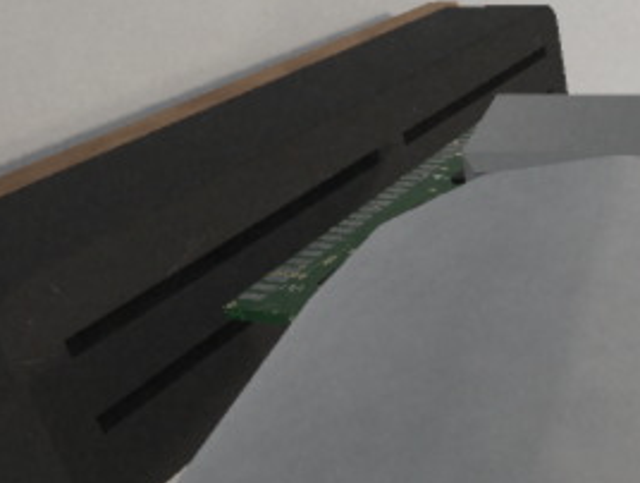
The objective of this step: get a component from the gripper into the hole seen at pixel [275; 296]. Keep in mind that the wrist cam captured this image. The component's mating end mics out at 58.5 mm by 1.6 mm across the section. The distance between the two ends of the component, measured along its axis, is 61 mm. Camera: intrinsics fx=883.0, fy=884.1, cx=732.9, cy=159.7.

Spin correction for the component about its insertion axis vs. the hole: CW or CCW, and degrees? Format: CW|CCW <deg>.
CW 3
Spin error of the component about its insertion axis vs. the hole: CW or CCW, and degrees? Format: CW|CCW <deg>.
CCW 3
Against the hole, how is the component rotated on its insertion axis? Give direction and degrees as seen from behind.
Anticlockwise 3°
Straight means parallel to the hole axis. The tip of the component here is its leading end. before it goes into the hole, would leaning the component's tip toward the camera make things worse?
no
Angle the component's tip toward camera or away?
toward
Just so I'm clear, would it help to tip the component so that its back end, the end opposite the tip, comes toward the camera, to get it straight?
No
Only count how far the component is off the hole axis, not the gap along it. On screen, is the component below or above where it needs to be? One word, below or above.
above
